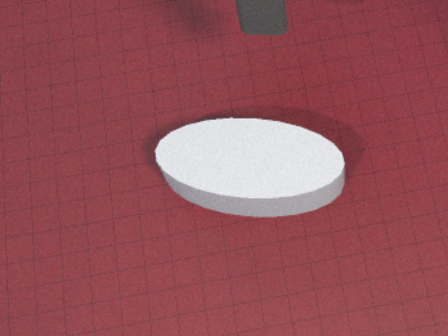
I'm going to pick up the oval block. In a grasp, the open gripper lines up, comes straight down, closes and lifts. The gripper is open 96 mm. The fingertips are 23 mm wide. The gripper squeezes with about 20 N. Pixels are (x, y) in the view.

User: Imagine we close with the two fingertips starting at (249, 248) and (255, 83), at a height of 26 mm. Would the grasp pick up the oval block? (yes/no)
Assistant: yes
